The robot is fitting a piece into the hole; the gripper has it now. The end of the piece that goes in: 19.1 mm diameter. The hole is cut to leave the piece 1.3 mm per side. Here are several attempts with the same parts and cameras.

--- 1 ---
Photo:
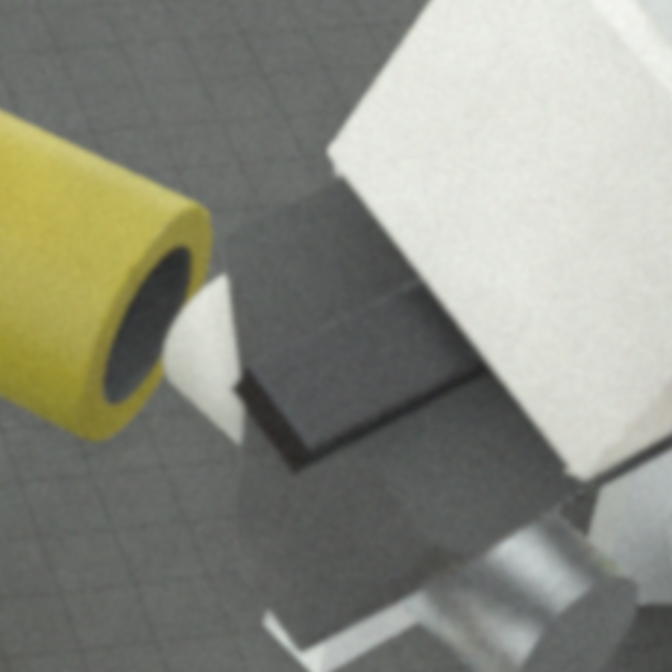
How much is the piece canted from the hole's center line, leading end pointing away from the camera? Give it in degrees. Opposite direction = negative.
13

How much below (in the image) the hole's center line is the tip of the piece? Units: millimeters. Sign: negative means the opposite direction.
-3.9

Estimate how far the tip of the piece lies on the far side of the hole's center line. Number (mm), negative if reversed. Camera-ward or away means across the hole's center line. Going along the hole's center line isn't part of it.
-4.2

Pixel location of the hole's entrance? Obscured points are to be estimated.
(148, 325)

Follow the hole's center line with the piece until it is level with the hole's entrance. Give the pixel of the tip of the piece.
(152, 294)

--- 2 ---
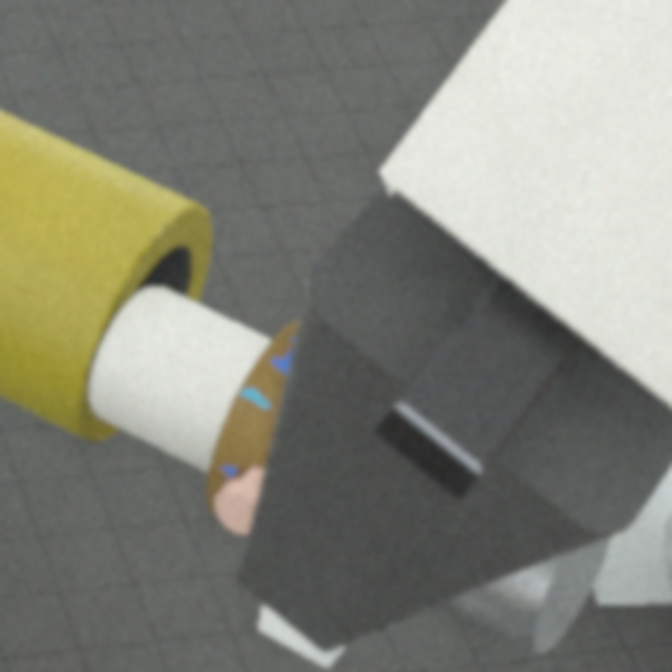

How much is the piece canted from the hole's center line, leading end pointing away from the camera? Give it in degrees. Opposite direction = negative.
3

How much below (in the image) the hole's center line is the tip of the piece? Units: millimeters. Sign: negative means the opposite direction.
4.2

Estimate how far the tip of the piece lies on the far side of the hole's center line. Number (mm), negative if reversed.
-7.3

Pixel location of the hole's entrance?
(148, 325)

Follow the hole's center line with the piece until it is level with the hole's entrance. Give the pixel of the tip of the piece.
(119, 346)

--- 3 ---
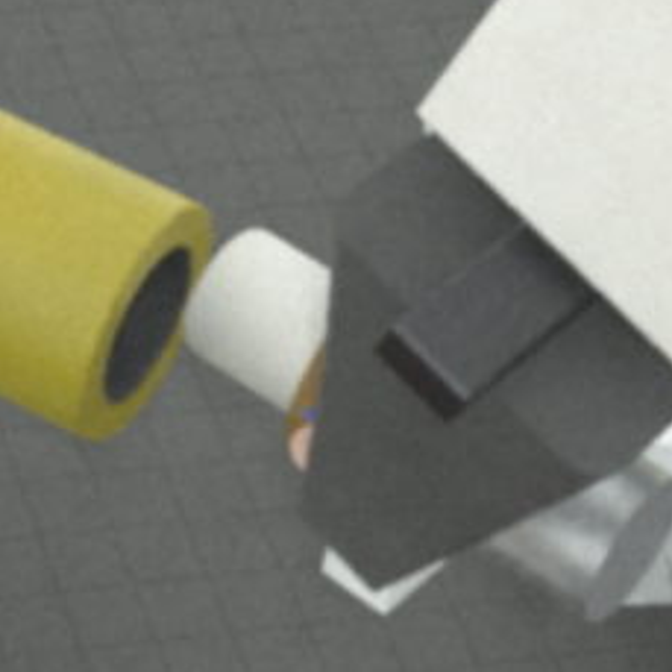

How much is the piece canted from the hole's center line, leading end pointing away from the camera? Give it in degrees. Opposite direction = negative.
6

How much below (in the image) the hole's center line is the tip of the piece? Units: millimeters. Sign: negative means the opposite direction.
-9.0

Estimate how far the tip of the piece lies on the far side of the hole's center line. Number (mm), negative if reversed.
9.5

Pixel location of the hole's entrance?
(148, 325)

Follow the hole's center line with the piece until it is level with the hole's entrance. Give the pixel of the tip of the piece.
(195, 274)

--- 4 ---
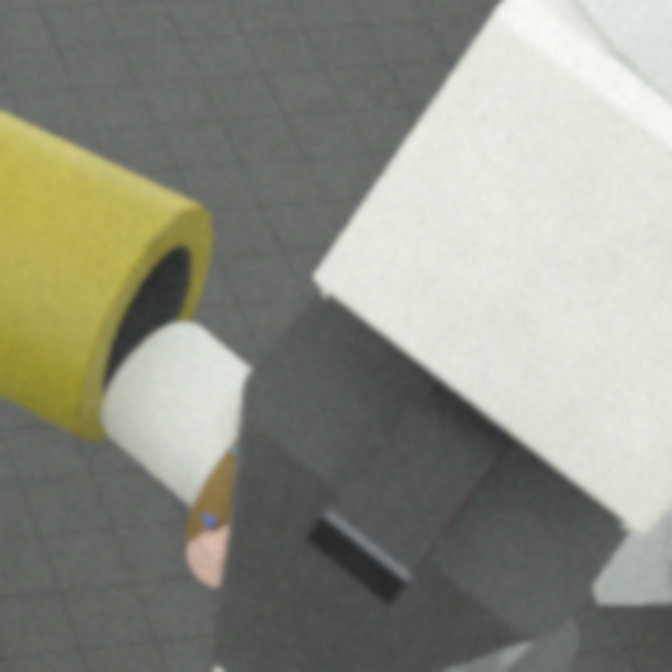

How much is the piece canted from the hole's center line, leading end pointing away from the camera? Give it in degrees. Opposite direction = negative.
8

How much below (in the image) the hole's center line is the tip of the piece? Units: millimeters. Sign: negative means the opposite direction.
6.2

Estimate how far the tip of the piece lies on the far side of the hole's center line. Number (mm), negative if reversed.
2.8

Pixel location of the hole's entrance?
(148, 325)

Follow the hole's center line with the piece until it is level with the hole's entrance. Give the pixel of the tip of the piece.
(133, 369)

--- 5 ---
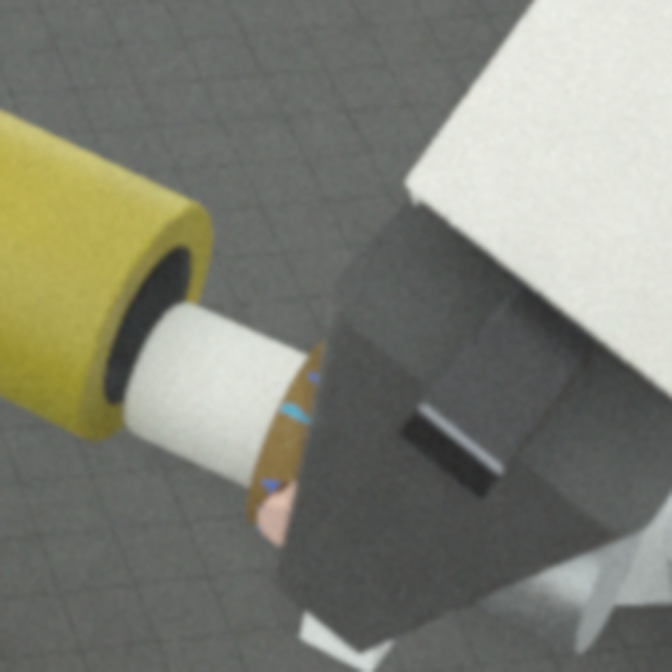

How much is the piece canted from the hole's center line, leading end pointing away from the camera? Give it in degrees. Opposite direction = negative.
0

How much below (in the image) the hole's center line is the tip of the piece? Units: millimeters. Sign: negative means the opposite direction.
4.4

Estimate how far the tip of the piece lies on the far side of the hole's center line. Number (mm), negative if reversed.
4.0

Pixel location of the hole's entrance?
(148, 325)

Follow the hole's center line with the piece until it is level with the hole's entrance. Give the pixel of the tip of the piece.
(142, 358)

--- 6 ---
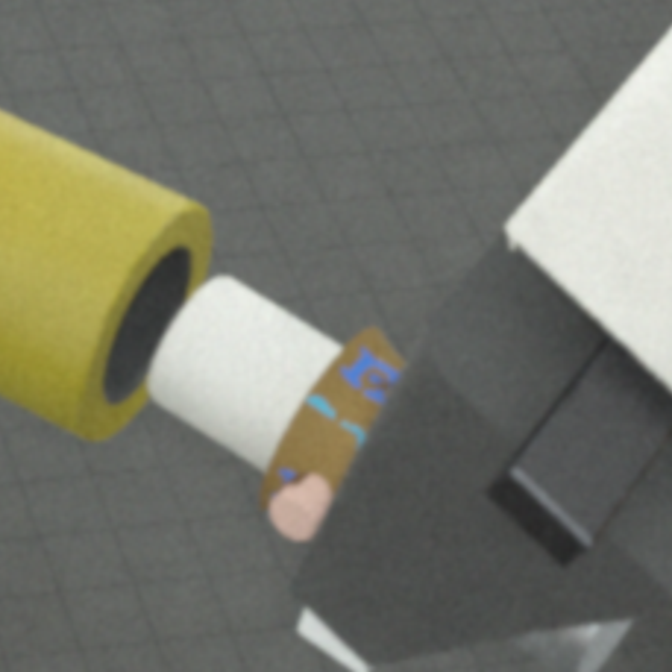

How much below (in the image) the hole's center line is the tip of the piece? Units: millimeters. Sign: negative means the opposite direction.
-1.0

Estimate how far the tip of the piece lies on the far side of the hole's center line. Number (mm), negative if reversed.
-5.7

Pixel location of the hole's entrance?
(148, 325)

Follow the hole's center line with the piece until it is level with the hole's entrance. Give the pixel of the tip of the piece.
(139, 312)

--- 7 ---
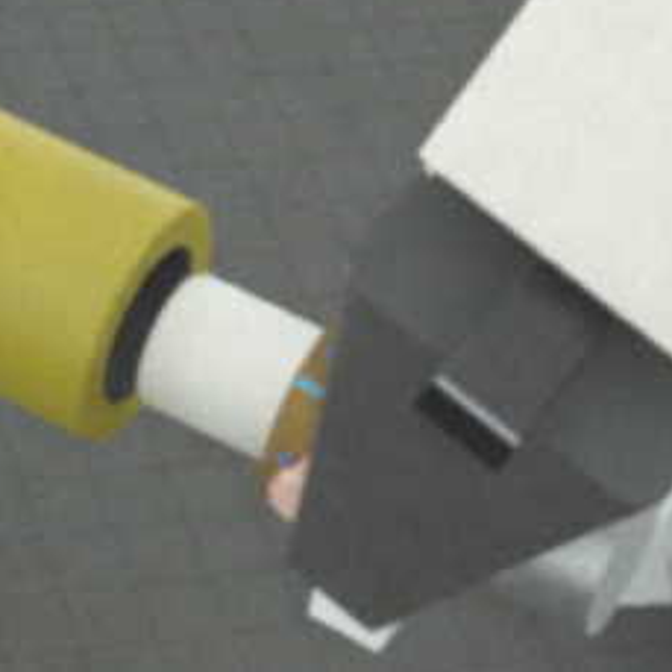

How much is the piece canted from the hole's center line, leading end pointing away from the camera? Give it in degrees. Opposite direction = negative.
0

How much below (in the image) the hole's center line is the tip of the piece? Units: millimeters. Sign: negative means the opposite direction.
0.0

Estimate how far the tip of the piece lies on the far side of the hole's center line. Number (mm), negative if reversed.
0.0

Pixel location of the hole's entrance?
(148, 325)

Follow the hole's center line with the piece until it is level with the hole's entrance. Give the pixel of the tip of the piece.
(148, 325)

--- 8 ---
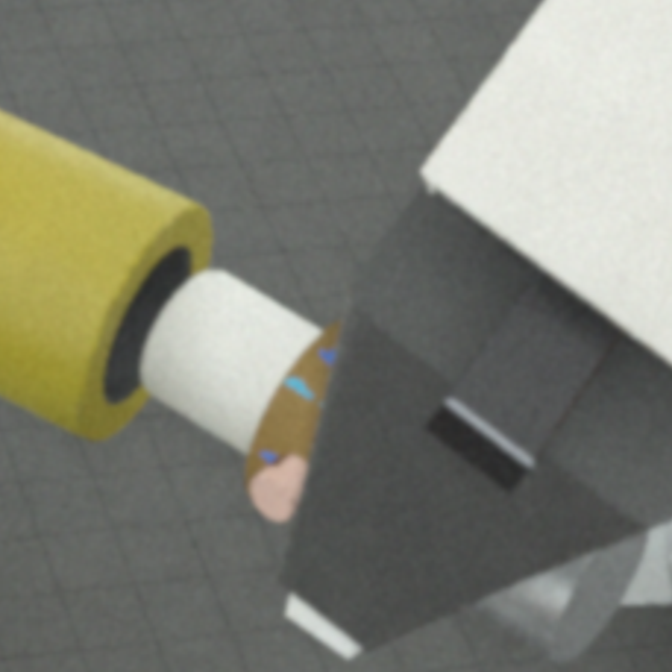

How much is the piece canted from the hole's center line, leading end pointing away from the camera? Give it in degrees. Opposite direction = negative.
6

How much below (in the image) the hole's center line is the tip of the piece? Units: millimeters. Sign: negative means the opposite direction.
-1.4

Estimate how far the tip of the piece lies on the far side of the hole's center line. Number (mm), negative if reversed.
1.6

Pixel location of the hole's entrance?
(148, 325)

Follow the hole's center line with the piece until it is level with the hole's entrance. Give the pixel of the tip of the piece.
(156, 317)
